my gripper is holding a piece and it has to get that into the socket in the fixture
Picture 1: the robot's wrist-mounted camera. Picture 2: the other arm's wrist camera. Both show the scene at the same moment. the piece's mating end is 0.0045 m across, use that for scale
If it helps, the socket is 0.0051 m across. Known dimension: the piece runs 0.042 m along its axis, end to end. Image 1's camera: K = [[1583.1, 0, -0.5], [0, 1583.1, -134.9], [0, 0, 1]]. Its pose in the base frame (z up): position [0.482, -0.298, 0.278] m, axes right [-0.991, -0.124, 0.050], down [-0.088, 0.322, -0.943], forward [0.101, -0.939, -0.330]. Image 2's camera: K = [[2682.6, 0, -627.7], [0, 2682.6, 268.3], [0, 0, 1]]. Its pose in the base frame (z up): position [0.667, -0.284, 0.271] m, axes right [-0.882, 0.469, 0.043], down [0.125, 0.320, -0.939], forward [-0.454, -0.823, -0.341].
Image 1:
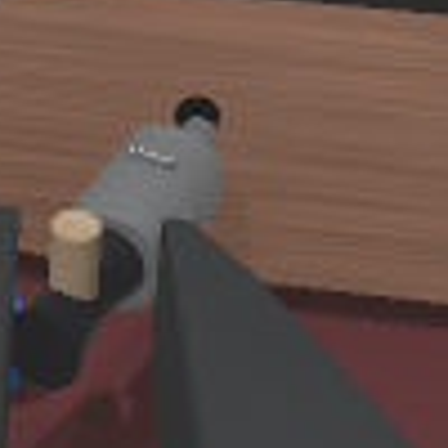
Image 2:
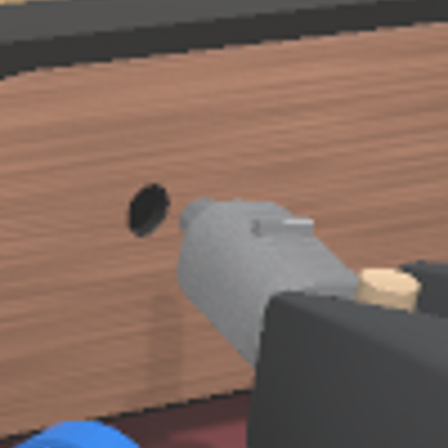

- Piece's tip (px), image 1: (201, 133)
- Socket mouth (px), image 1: (197, 116)
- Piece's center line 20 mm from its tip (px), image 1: (133, 224)
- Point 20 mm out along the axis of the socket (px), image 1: (196, 202)
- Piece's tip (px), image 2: (200, 217)
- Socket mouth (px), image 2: (148, 210)
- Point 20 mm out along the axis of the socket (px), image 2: (297, 274)
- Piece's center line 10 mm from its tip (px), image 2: (243, 260)
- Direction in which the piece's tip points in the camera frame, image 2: [-0.13, -0.42, 0.90]
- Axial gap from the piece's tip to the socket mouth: 7 mm
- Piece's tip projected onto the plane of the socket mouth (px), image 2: (152, 197)
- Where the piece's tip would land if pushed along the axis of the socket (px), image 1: (201, 106)
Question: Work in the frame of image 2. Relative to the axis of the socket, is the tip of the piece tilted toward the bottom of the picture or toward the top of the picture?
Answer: Up
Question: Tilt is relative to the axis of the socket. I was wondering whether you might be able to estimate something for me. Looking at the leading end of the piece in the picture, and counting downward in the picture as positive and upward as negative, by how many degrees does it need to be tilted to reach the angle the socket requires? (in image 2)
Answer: +12°
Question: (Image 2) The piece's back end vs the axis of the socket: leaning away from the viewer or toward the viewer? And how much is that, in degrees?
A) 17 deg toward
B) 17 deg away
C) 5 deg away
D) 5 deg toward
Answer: A
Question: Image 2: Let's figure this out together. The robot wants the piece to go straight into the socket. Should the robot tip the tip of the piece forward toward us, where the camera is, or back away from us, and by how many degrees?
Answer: Forward toward us, 17 degrees.
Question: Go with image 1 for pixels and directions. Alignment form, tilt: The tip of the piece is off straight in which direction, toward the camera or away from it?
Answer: The tip is off straight by 3° toward the camera.
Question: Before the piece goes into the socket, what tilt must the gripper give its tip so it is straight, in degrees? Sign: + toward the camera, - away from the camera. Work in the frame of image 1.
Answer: -3°
